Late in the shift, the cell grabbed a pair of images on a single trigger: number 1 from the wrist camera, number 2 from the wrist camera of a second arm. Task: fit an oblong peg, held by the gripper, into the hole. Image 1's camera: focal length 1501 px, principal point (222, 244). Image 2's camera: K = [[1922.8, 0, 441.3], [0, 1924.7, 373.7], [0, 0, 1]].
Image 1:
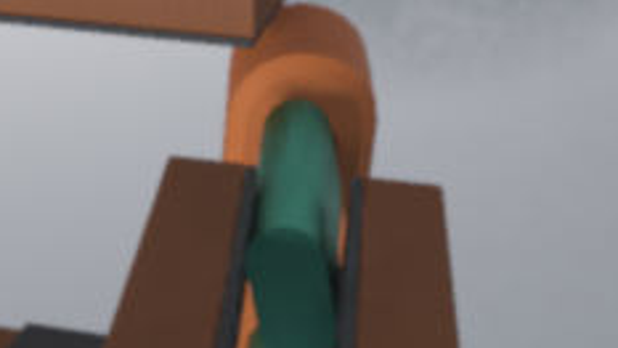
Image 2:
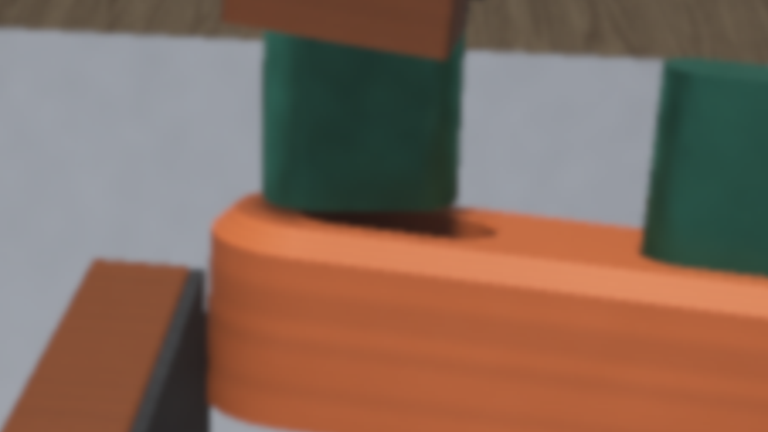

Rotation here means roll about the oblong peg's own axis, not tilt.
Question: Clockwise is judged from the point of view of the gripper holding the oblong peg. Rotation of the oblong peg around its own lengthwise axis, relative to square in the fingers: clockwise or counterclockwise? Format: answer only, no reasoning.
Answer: counterclockwise
